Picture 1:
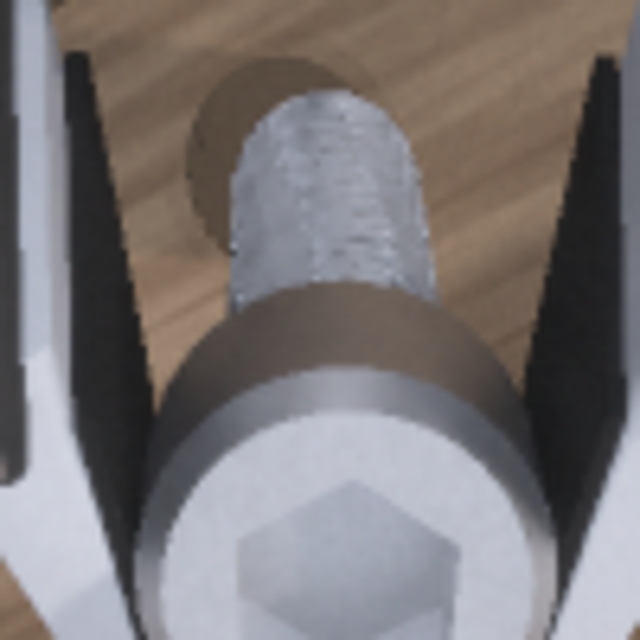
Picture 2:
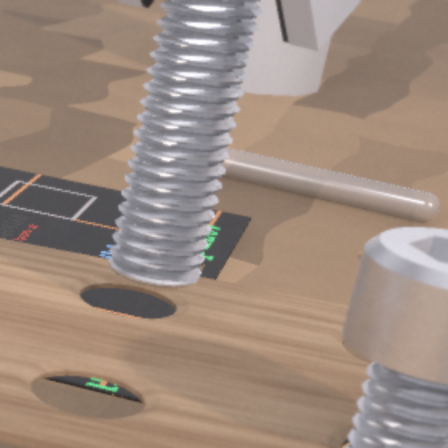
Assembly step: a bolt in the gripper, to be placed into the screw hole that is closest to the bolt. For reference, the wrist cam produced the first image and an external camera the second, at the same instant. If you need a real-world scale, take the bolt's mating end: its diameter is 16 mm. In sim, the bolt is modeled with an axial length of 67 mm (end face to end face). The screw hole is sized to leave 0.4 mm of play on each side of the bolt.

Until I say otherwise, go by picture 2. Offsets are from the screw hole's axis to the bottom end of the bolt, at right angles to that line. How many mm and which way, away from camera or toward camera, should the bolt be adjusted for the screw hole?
2 mm away from the camera.
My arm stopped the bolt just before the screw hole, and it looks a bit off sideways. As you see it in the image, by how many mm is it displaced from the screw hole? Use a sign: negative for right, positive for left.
-3 mm
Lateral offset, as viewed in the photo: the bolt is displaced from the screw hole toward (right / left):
Right
